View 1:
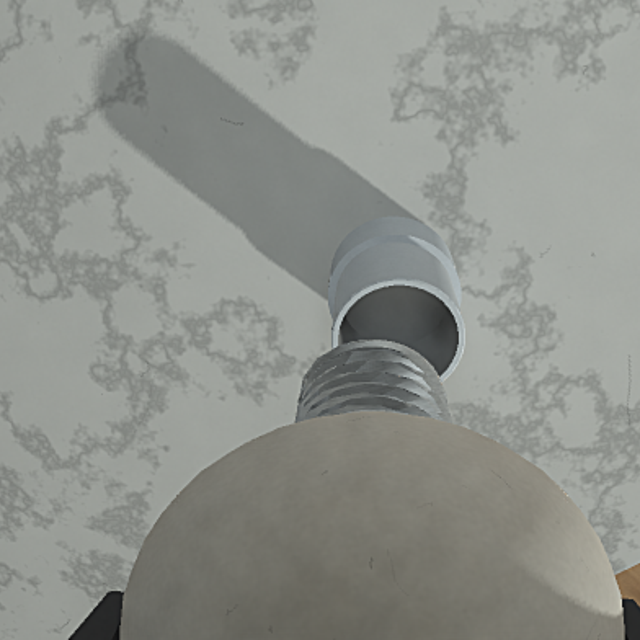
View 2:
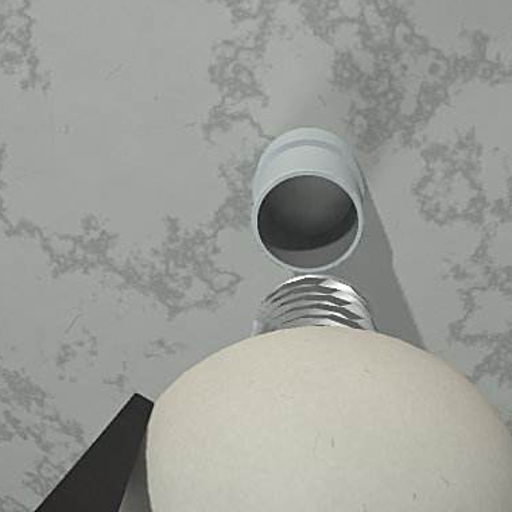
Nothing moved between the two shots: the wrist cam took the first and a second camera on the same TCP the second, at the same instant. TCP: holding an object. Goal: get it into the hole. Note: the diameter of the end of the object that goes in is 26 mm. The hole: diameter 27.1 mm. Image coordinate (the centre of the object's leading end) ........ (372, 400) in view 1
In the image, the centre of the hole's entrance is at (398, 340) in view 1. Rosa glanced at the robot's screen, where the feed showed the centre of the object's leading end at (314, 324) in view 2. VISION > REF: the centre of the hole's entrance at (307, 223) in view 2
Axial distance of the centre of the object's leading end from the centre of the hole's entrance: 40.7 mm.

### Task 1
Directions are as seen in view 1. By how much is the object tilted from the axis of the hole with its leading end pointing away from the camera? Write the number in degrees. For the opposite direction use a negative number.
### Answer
-1

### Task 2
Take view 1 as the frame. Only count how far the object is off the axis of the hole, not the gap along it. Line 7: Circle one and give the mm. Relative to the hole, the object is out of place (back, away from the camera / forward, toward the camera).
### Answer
Forward, toward the camera, 6.9 mm

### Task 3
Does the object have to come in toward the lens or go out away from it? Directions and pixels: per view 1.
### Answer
out
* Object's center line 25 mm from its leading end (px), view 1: (372, 480)
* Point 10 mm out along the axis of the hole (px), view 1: (400, 359)
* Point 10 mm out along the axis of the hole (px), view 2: (307, 236)
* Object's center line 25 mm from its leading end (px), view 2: (317, 387)
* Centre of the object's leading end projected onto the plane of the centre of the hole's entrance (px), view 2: (314, 253)
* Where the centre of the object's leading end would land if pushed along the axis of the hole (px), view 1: (371, 313)

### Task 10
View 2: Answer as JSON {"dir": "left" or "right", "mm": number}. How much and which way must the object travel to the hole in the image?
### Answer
{"dir": "left", "mm": 1.7}

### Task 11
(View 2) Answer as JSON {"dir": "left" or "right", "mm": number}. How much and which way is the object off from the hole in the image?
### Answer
{"dir": "right", "mm": 1.7}
